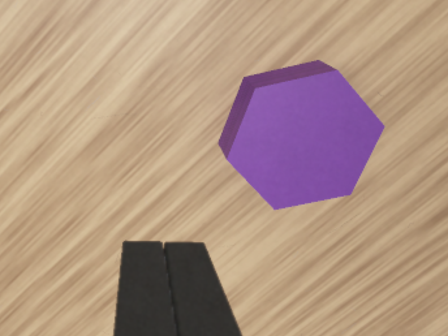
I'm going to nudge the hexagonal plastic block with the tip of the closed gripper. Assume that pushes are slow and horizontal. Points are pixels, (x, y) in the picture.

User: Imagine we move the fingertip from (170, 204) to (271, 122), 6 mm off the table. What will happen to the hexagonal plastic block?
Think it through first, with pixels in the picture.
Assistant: In the picture, it goes mostly right.
The center of mass is at (296, 135). Projected to the push's height, it's at (293, 132).
The push's line passes above the center of mass.
Pushing right, above the center of mass, turns it clockwise.
Answer: It slides, and turns clockwise by about 25° (seen from above).
